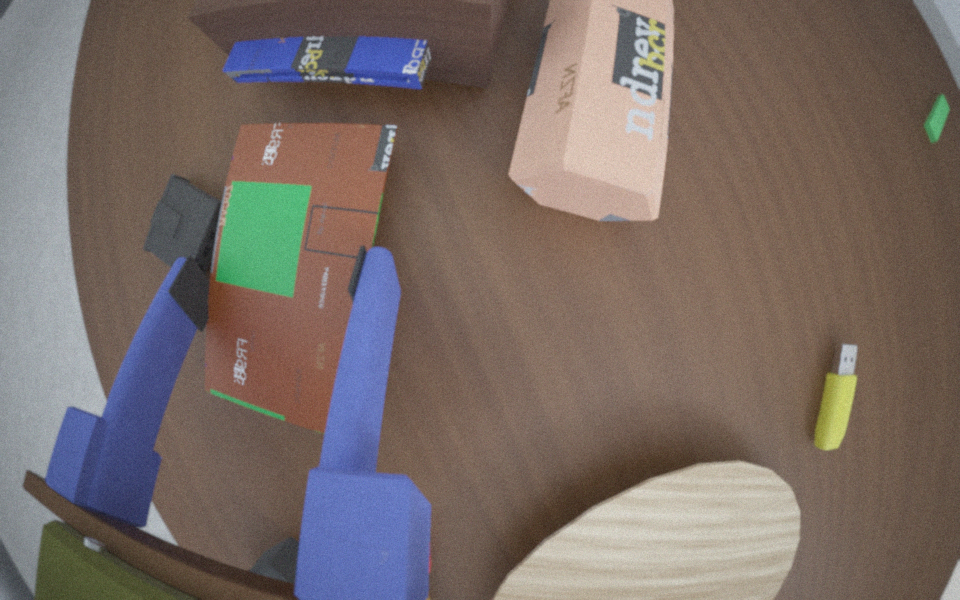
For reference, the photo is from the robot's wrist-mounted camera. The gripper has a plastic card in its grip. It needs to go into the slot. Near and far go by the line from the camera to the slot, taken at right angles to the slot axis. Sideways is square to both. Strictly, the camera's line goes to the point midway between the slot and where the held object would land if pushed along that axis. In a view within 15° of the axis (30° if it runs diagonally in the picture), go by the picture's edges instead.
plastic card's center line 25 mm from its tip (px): (290, 207)
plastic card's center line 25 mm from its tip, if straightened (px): (286, 206)
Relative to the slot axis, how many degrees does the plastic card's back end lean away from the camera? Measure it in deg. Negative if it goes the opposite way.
1
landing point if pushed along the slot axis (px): (322, 89)
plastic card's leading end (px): (310, 123)
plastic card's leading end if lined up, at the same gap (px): (299, 110)
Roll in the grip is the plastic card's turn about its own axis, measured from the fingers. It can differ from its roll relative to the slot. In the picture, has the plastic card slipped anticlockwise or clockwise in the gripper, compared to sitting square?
anticlockwise
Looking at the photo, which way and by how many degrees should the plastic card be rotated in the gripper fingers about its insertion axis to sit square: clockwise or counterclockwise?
clockwise, 4°
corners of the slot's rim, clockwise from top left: (233, 75), (407, 77), (409, 83), (238, 79)
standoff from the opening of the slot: 11.2 mm
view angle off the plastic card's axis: 72°
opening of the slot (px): (312, 75)
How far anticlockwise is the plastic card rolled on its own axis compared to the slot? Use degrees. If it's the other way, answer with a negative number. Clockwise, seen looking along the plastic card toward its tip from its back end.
4
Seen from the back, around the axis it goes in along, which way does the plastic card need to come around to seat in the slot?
Clockwise
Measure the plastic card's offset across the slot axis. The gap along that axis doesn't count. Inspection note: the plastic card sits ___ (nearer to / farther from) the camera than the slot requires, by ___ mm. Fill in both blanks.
Farther from, 7.8 mm
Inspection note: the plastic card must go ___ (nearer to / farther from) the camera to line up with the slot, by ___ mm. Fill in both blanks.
Nearer to, 7.8 mm
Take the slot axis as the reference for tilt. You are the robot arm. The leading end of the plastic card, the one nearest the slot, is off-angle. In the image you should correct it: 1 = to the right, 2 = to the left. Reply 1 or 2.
1
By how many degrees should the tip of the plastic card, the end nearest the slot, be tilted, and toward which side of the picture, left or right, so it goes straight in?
3° to the right
